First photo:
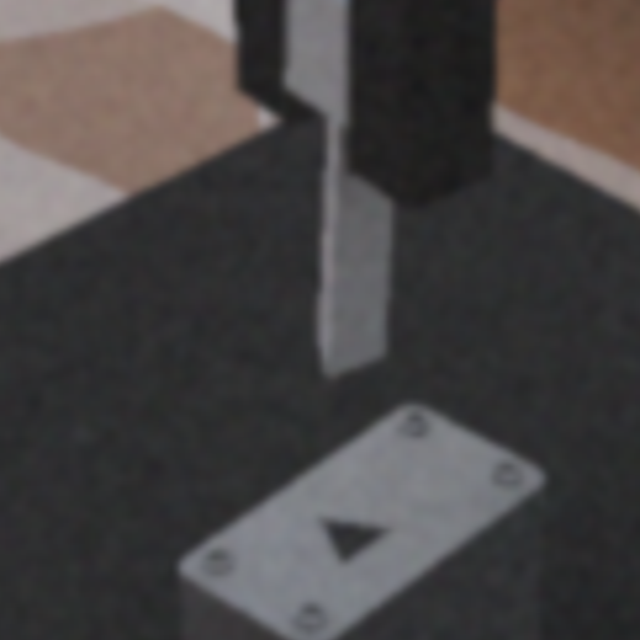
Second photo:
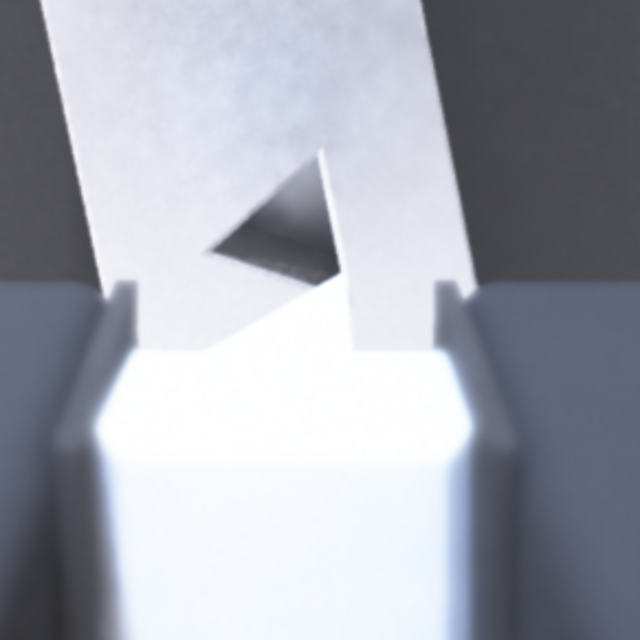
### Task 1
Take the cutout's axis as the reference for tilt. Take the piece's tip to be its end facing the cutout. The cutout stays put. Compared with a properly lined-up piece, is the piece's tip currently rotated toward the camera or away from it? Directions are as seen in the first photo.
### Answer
The tip is rotated 3° toward the camera.

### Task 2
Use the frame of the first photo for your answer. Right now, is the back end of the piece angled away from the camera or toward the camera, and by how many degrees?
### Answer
Away from the camera, 3 degrees

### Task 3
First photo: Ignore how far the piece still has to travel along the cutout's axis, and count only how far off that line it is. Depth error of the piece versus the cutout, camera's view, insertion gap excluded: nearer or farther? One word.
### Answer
nearer

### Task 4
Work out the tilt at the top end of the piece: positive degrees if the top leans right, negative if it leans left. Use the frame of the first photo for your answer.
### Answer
+3°

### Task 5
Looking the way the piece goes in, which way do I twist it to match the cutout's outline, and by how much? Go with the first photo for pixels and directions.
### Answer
Counterclockwise, 12°

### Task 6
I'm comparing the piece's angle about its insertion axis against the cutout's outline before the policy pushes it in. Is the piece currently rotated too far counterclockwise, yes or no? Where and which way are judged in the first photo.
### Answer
No.

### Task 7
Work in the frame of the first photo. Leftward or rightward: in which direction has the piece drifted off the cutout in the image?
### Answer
Leftward
